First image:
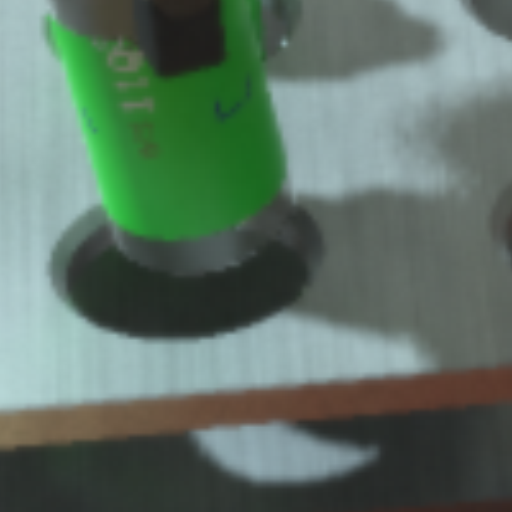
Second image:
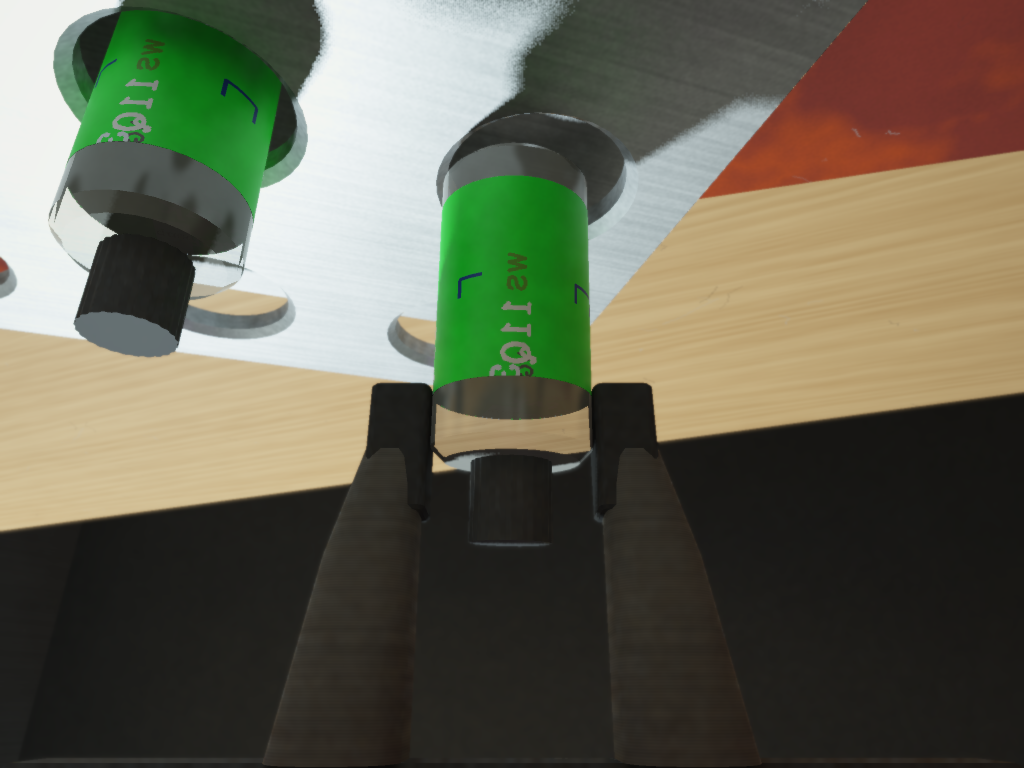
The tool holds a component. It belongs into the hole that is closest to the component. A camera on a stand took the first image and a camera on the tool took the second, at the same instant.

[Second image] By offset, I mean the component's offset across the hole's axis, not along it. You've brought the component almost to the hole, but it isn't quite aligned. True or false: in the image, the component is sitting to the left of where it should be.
True

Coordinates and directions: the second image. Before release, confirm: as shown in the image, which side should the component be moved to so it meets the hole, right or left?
Right

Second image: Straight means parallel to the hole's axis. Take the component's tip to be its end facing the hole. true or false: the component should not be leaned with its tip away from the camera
false

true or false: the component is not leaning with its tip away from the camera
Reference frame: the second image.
true

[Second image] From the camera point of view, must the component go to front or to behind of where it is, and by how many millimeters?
To behind, 5 mm

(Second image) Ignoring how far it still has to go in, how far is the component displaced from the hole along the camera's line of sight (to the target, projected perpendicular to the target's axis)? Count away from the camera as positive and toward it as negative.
-5 mm

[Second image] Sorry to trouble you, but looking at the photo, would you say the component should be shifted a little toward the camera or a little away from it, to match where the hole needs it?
away
